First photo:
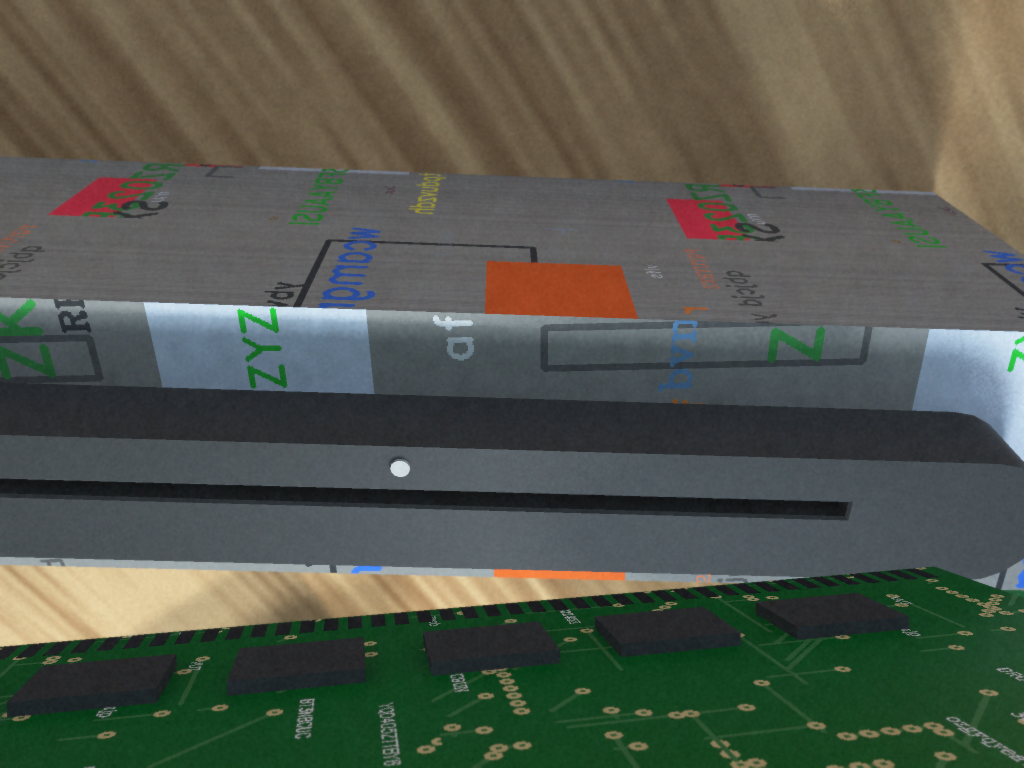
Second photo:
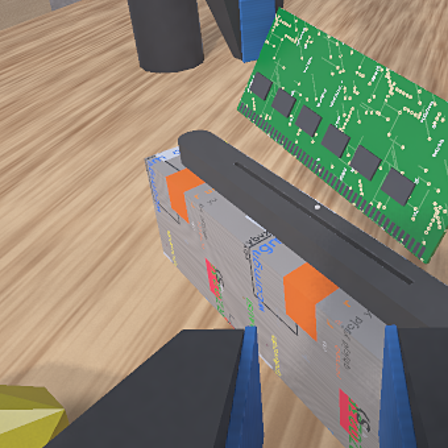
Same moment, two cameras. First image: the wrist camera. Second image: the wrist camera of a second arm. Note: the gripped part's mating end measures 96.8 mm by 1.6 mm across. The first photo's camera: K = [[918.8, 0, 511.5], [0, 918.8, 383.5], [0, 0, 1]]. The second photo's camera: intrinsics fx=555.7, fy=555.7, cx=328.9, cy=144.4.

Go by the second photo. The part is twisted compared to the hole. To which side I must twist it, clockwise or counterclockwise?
Clockwise
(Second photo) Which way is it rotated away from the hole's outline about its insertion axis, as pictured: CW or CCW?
CCW
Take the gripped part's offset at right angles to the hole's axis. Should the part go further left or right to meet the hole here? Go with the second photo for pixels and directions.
left
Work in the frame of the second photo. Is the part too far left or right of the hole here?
right
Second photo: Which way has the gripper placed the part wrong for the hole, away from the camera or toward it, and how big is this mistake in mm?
Toward the camera, 4.8 mm.
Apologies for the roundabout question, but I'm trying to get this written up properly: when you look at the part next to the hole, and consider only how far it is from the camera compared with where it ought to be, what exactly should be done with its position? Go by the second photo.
Move it farther from the camera
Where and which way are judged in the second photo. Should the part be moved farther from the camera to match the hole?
Yes
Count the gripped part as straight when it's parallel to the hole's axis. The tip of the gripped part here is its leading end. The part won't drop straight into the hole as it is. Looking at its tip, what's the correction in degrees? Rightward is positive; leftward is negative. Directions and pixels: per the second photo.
+26°
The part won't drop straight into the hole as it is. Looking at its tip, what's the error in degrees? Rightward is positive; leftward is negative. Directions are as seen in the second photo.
-26°
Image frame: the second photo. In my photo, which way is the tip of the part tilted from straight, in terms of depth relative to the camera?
Toward the camera
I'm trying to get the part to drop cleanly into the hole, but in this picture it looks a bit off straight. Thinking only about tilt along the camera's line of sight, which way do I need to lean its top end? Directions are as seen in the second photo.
Toward the camera
